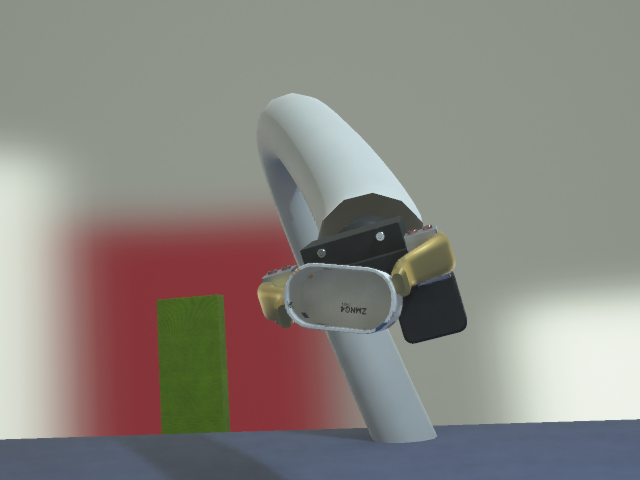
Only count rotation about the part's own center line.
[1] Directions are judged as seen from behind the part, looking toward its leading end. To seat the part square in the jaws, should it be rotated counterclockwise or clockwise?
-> clockwise

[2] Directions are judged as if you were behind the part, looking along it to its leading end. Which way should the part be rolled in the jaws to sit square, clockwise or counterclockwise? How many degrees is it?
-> 20° clockwise

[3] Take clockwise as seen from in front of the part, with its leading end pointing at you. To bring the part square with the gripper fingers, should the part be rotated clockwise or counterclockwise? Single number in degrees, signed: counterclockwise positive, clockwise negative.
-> 20

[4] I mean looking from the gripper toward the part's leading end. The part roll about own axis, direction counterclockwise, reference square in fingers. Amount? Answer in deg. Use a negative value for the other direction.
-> 20
